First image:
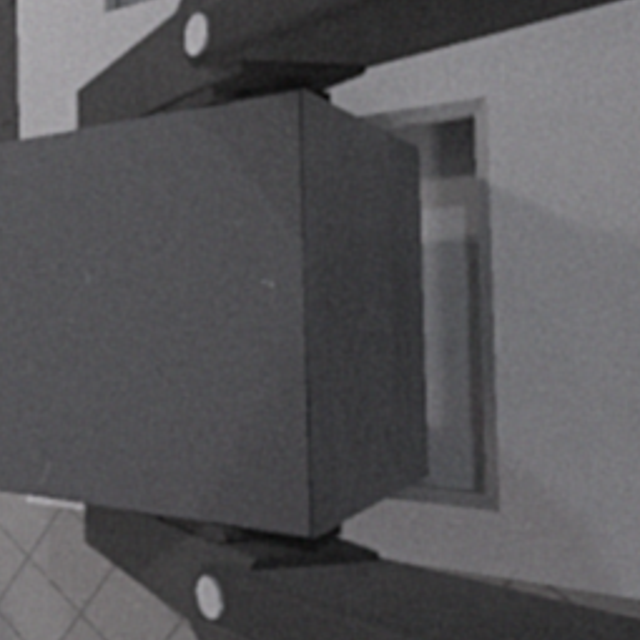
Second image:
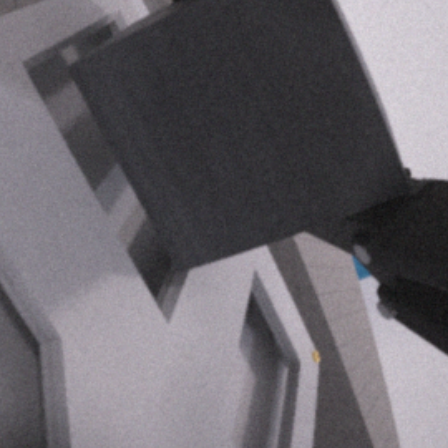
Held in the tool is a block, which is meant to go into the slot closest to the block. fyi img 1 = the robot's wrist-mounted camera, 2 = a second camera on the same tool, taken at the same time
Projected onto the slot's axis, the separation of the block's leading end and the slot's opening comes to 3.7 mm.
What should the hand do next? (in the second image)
It's lined up and straight, so push it straight in.
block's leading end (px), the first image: (259, 313)
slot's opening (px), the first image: (280, 307)
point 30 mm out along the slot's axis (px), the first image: (204, 307)
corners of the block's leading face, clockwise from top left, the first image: (124, 185), (420, 147), (429, 475), (129, 446)
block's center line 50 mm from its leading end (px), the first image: (110, 315)
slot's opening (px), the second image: (141, 144)
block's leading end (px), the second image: (155, 132)
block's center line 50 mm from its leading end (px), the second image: (350, 46)
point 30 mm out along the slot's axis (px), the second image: (255, 96)
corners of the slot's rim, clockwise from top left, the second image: (31, 69), (120, 16), (212, 193), (166, 311)
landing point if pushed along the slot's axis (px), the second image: (142, 138)
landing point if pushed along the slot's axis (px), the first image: (267, 312)
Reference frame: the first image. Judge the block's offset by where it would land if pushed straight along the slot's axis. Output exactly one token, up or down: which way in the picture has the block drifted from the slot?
down
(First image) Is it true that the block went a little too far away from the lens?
Yes
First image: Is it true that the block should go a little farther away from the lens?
No
